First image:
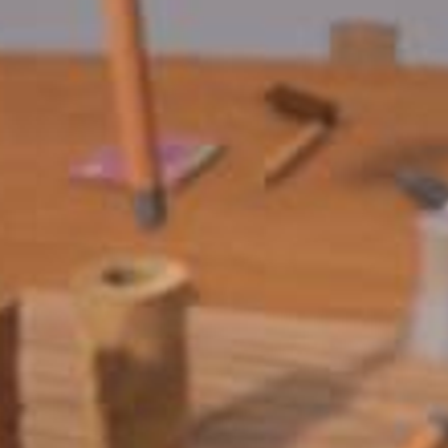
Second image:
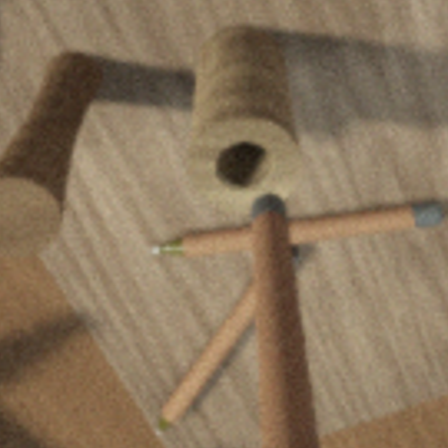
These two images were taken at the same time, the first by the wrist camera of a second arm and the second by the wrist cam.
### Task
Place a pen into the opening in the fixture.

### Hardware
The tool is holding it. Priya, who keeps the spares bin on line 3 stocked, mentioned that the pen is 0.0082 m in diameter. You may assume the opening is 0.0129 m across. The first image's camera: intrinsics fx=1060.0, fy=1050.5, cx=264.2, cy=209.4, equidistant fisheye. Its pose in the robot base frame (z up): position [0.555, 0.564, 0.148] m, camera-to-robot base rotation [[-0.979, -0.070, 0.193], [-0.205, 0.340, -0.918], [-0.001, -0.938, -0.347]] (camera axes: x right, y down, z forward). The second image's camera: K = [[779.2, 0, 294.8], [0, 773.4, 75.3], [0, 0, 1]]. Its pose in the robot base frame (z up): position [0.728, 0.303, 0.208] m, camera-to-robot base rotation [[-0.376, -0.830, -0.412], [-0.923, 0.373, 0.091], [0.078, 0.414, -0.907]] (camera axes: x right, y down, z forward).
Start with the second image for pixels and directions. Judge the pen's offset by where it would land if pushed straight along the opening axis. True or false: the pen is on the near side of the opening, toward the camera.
False
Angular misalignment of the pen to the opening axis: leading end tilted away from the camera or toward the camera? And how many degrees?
away, 7°
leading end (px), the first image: (151, 225)
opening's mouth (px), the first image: (129, 274)
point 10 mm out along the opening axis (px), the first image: (127, 236)
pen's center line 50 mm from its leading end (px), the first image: (124, 21)
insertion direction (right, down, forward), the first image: [0.00, 0.94, 0.35]
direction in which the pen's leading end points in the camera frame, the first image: [0.10, 0.95, 0.28]
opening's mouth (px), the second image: (245, 166)
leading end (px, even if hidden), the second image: (268, 206)
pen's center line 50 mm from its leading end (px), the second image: (280, 341)
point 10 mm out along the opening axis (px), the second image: (246, 189)
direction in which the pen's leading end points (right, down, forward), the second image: [-0.08, -0.30, 0.95]
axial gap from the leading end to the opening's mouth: 12.2 mm
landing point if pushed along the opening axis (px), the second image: (266, 179)
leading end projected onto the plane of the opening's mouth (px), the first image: (153, 271)
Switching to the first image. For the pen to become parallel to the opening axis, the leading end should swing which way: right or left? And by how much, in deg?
left, 5°
